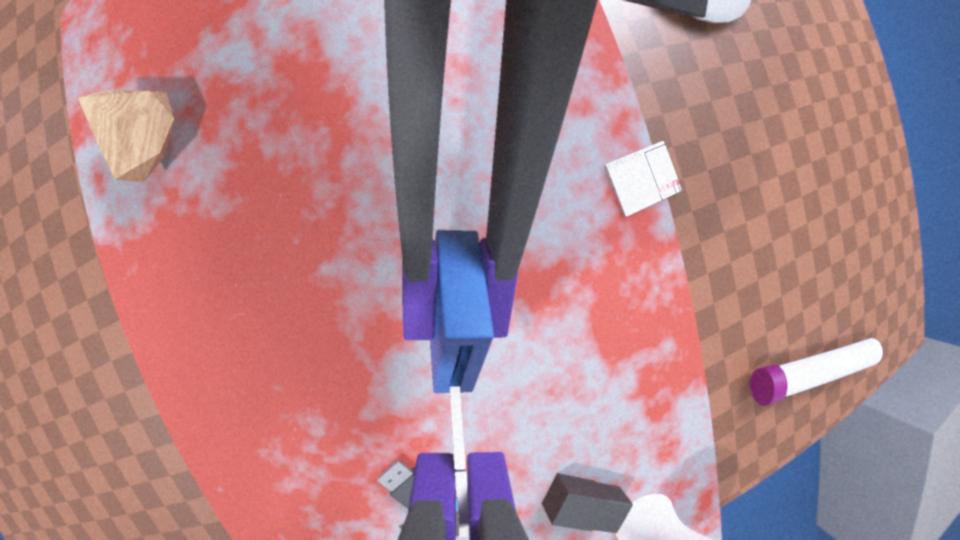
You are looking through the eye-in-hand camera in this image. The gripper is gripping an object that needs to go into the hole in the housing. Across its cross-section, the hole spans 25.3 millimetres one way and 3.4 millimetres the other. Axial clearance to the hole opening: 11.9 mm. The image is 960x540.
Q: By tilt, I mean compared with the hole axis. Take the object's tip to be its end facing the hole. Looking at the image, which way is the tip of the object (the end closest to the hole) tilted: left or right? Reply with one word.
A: right
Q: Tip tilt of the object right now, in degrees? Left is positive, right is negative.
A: -2°
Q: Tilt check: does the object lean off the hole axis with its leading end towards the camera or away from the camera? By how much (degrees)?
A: 2 deg away
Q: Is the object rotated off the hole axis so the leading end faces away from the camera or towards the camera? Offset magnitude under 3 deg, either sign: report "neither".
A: neither
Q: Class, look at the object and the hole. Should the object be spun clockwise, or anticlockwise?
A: clockwise
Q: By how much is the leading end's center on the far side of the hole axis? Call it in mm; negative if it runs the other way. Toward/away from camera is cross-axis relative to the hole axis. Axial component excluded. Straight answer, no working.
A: -3
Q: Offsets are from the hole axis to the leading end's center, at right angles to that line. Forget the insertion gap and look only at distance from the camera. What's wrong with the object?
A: Too close to the camera.
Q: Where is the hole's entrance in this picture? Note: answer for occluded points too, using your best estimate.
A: [460, 368]
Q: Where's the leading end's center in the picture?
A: [455, 406]
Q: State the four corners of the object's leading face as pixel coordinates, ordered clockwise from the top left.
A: [450, 386], [459, 386], [459, 422], [452, 423]
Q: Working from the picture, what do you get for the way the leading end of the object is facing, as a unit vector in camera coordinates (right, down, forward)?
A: [-0.08, -0.77, 0.63]
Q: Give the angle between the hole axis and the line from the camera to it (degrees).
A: 64
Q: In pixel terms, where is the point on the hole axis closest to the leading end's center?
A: [464, 409]
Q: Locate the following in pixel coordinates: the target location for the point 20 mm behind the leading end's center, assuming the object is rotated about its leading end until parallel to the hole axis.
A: [463, 482]
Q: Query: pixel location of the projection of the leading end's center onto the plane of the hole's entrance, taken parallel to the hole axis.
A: [451, 365]
